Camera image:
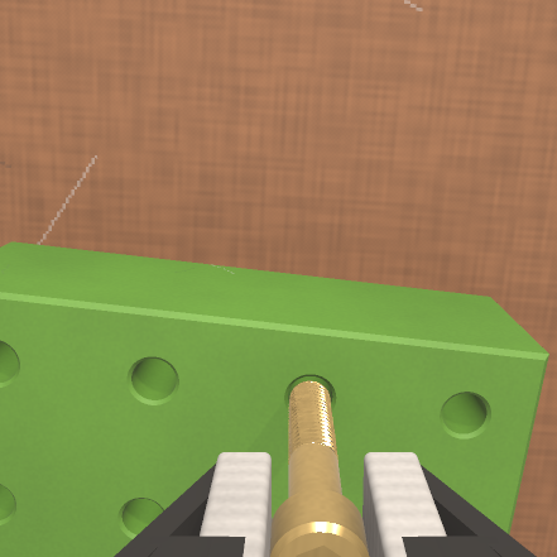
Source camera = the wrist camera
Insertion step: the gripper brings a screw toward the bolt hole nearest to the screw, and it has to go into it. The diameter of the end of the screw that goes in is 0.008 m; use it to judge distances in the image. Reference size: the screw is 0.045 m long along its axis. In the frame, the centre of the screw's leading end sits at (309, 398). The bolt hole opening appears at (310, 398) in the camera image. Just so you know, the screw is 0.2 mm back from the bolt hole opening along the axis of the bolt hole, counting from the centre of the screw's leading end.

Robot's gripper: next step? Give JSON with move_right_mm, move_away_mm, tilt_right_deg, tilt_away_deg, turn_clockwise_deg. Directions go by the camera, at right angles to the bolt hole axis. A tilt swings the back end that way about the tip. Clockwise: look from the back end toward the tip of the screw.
{"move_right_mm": 0.2, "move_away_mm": 0.0, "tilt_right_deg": 0, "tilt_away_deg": 0, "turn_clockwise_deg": 0}
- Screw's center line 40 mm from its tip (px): (318, 540)
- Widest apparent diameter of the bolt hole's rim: 45 px
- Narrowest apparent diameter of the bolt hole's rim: 41 px
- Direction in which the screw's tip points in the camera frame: [0.00, -0.22, 0.98]
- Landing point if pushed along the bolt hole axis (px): (309, 398)
